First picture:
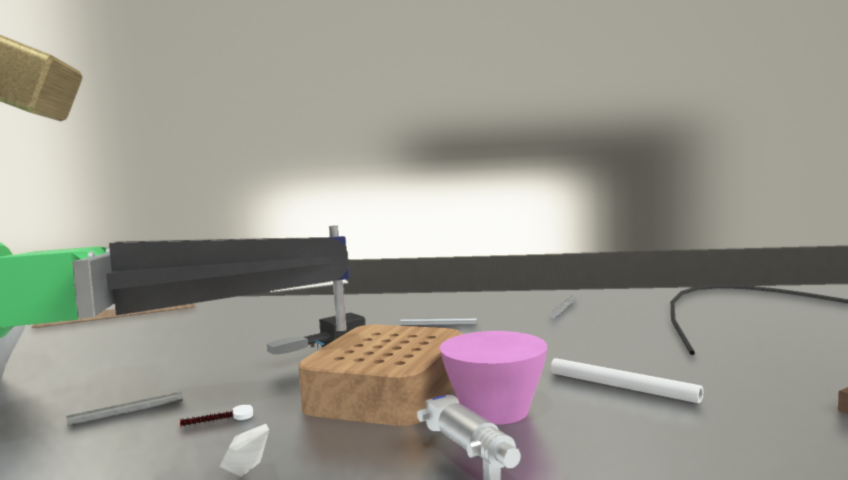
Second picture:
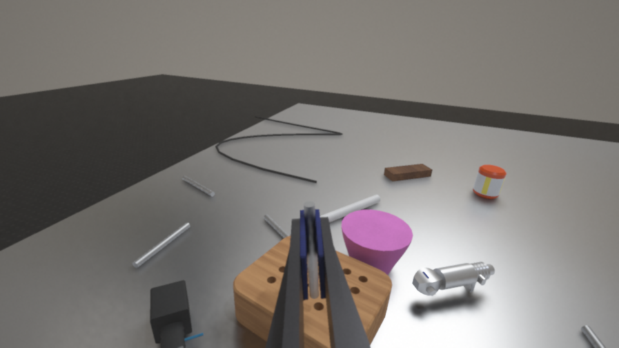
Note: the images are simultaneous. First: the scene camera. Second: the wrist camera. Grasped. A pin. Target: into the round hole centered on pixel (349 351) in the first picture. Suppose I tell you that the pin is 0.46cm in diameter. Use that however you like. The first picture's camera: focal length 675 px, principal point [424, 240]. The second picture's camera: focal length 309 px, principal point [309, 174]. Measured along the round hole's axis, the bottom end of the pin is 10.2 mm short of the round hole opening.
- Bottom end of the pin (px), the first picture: [341, 330]
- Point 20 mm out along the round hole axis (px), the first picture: [346, 310]
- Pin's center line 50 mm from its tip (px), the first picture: [333, 225]
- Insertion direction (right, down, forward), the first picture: [0.05, 0.99, 0.14]
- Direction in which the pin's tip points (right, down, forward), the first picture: [0.07, 1.00, 0.05]
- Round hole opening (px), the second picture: [318, 306]
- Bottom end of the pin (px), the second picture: [314, 295]
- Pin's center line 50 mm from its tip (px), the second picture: [309, 204]
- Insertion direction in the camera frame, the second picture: [-0.04, 0.91, 0.42]
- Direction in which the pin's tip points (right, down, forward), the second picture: [0.05, 0.90, 0.42]
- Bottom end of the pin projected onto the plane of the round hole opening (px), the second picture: [313, 310]
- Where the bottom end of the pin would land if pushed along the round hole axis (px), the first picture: [343, 350]

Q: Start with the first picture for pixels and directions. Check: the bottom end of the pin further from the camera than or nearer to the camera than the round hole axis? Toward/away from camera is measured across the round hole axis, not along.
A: Further

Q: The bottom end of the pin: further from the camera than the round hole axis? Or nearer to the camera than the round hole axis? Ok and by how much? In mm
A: Further, 2.5 mm

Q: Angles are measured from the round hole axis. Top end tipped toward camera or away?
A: away

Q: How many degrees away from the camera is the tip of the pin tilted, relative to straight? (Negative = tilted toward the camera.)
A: -5°

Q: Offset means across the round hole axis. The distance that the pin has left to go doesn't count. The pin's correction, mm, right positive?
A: 2.8 mm

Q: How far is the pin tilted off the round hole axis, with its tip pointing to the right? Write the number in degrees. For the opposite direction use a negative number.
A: +1

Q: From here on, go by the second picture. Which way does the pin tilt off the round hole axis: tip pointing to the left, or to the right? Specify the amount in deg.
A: Right, 5°

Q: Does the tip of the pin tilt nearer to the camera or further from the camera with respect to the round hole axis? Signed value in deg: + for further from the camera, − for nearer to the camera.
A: +1

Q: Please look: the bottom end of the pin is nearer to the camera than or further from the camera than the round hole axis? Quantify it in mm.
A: Nearer, 2.8 mm
